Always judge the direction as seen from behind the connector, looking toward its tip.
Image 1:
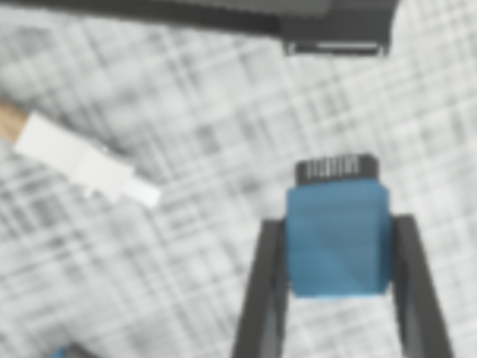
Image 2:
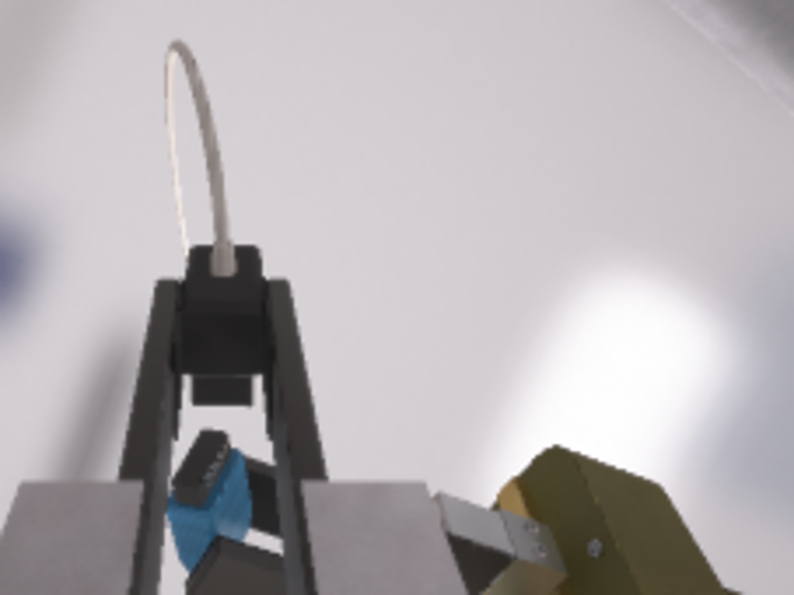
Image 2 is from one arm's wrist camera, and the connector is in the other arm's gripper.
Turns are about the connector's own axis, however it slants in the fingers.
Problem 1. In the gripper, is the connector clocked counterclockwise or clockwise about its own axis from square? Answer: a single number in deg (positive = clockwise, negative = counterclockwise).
-21
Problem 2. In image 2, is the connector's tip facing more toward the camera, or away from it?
toward
